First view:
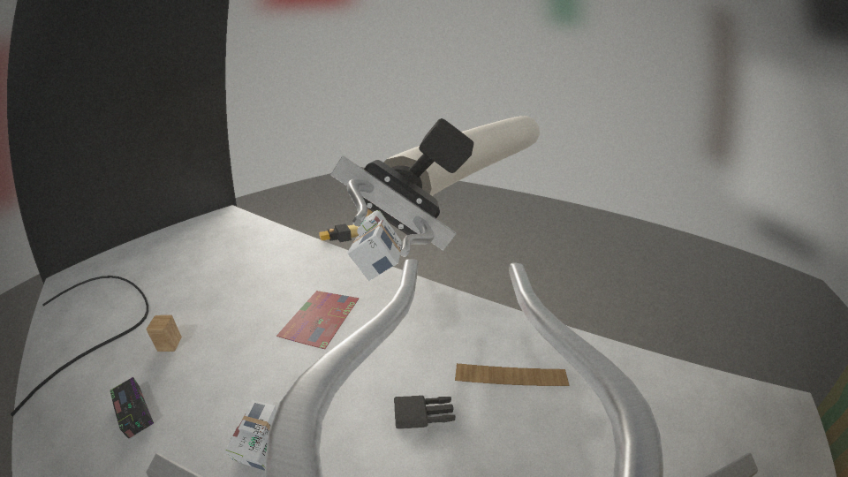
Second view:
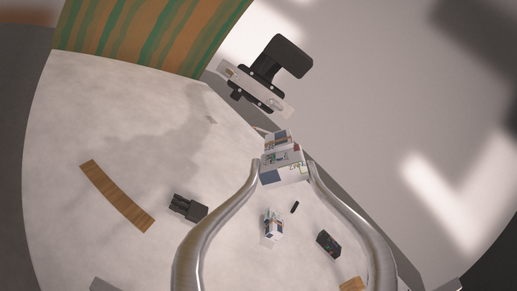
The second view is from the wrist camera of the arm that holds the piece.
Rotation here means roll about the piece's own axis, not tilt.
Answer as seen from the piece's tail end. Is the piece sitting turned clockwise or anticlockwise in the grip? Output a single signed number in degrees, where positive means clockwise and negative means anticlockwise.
-21
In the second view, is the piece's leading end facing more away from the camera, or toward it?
away
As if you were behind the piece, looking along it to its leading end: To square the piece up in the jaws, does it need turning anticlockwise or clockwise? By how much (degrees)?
21° clockwise
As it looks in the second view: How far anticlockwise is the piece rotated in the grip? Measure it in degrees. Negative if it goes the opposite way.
+21
